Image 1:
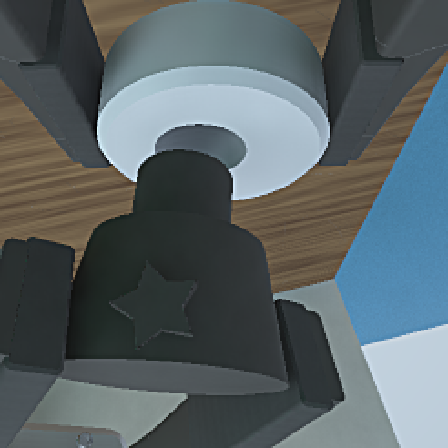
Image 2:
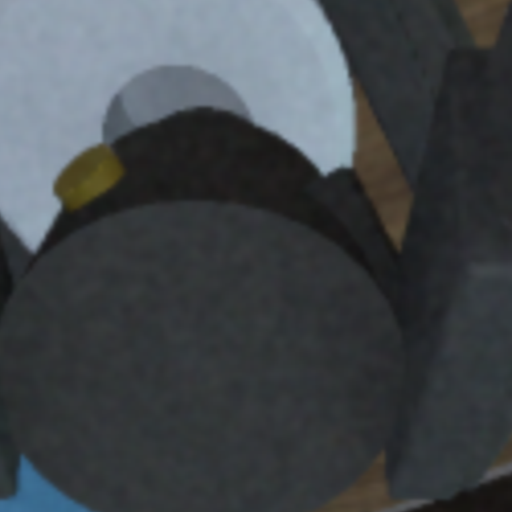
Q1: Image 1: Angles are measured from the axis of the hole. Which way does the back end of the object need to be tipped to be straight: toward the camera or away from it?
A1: The back end needs to be tipped away from the camera.
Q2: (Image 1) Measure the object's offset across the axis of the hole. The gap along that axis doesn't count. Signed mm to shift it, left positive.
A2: -2.8 mm
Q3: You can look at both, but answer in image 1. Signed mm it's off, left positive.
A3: 2.8 mm
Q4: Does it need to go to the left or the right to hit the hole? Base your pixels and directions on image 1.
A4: right
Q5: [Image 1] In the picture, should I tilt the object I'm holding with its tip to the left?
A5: Yes
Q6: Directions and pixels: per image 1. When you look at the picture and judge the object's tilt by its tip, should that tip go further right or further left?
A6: The tip should go further left.
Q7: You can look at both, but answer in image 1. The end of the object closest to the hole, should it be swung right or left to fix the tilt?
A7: It should be swung left.
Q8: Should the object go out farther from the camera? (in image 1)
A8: Yes
